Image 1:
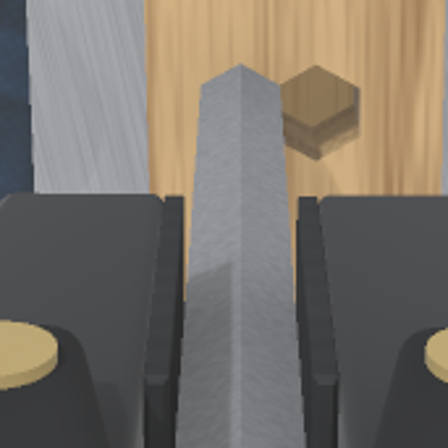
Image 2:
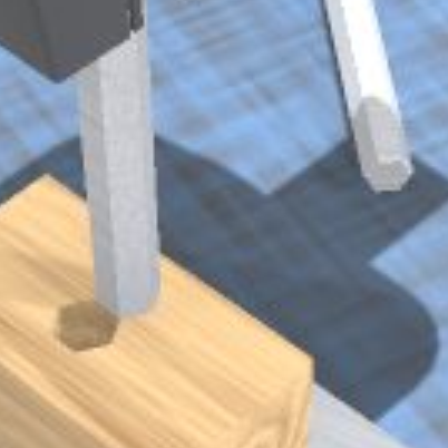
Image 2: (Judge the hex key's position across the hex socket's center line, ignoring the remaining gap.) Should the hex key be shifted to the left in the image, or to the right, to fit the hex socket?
It should be shifted to the left.

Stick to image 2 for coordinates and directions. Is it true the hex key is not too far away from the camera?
No

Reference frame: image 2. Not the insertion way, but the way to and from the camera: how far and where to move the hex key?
2.9 mm closer to the camera

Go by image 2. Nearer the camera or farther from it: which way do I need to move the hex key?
Nearer the camera.
